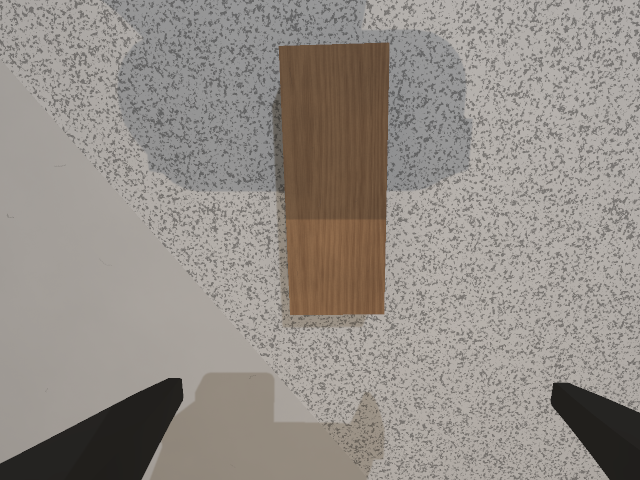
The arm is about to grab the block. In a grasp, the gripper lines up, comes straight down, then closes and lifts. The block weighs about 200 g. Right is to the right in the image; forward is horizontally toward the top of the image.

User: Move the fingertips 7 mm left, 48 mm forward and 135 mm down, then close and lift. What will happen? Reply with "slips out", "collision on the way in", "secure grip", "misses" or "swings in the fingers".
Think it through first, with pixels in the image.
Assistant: Open fingertips: (252, 184) and (419, 184)
Their height above the table: 17 mm
Way in: clear.
The fingers overlap it by 22 mm from their tips.
Width at the pads: 56 mm
Once gripped, the pads press on it head-on.
Weight: about 200 g
Center of mass: (335, 187), 2 mm horizontally from the middle of where it's gripped
The pads can hold that.
Answer: secure grip
